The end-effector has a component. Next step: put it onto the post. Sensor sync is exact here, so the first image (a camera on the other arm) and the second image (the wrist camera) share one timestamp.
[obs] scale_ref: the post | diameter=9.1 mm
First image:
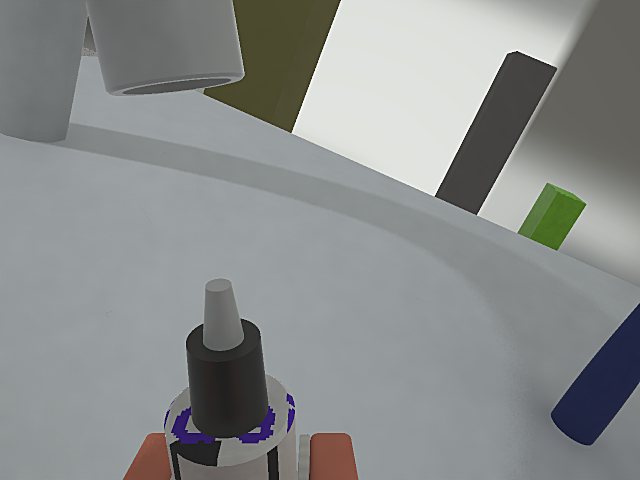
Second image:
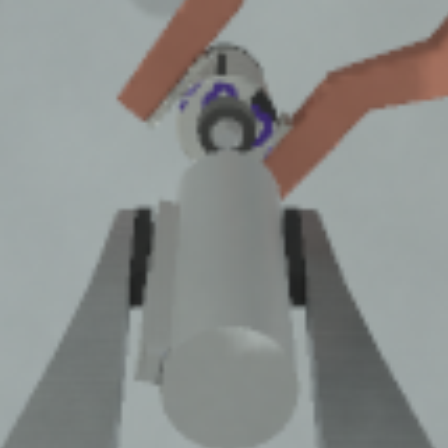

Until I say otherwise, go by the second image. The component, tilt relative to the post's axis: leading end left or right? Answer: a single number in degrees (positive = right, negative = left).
0.2

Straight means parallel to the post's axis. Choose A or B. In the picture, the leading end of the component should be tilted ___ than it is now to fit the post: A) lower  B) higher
A

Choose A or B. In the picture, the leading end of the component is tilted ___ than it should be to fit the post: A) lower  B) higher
B

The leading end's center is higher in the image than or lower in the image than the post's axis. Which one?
Lower
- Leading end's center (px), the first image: [178, 86]
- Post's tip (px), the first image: [218, 284]
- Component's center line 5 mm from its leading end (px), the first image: [167, 32]
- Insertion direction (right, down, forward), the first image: [0.00, 0.92, 0.40]
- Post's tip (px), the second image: [227, 140]
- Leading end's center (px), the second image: [227, 198]
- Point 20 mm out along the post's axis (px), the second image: [228, 161]
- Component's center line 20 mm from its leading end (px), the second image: [228, 267]
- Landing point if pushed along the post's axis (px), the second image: [226, 174]
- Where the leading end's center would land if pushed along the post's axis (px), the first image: [199, 268]

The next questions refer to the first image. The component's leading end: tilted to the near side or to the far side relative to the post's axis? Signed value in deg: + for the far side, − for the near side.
-11.6

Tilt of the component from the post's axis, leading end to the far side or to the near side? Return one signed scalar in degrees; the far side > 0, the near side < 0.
-11.6
